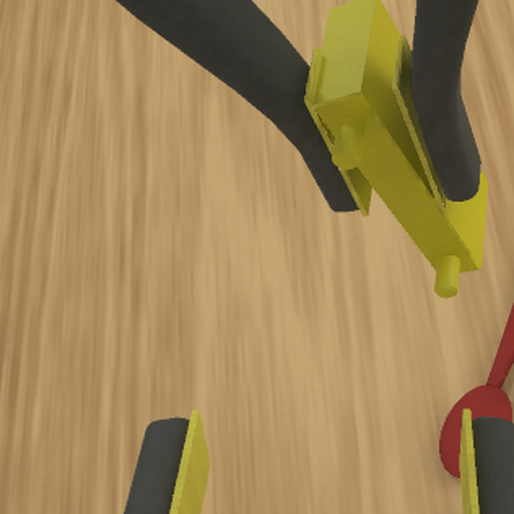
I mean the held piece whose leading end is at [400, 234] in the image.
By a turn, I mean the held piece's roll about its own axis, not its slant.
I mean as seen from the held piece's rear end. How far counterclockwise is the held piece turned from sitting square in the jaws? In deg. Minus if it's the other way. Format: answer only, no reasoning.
-10
